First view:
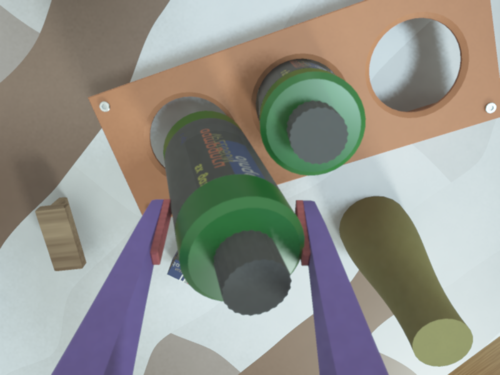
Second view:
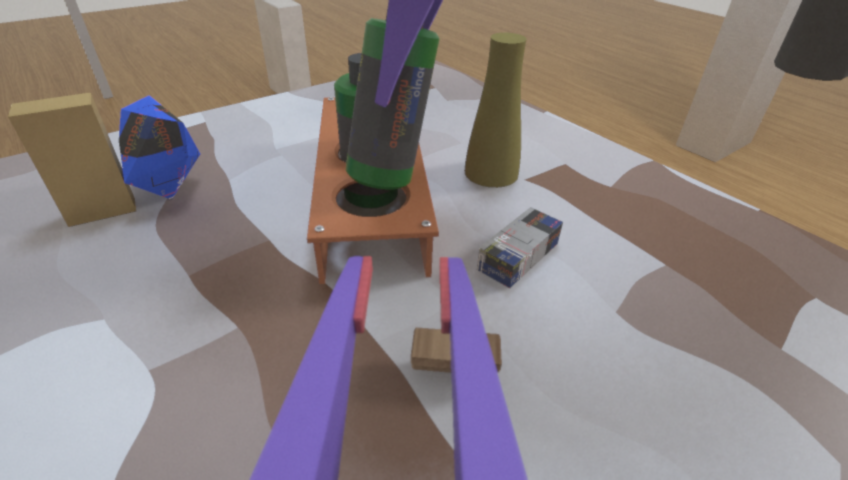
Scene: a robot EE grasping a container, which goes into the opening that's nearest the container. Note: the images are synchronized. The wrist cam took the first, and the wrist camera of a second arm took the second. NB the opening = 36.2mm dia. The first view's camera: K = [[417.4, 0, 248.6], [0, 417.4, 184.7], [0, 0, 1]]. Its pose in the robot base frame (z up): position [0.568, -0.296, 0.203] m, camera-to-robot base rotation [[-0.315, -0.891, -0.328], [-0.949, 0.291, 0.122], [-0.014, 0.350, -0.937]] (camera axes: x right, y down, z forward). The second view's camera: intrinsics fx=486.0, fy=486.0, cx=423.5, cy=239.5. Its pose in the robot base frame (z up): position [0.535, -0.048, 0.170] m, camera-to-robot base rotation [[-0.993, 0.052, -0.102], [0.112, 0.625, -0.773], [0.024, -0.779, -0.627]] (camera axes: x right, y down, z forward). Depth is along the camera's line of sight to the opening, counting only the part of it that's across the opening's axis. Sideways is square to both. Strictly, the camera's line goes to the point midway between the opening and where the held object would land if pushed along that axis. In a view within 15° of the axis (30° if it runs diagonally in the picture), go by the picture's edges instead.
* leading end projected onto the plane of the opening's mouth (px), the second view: (378, 188)
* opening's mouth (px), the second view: (371, 193)
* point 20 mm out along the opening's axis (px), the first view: (183, 153)
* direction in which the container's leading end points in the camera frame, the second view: [-0.20, 0.88, 0.43]
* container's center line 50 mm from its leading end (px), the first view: (228, 211)
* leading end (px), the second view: (378, 178)
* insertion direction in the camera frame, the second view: [-0.02, 0.78, 0.63]
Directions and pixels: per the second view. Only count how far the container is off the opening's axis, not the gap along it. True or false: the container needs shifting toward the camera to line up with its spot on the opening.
True
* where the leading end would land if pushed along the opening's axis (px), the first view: (206, 145)
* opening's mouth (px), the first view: (191, 140)
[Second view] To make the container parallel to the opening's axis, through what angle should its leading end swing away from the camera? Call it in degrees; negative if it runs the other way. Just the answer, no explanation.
12
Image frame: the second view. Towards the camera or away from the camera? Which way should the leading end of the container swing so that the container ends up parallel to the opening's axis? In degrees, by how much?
away, 12 deg
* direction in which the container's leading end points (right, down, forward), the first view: [-0.24, -0.46, 0.86]
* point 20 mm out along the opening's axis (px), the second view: (369, 159)
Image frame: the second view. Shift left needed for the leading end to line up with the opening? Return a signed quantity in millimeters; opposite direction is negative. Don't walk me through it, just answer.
4
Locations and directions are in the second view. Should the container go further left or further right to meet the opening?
left
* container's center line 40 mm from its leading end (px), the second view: (391, 99)
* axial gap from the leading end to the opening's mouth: 6 mm
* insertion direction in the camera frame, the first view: [0.01, -0.35, 0.94]
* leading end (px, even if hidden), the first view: (204, 149)
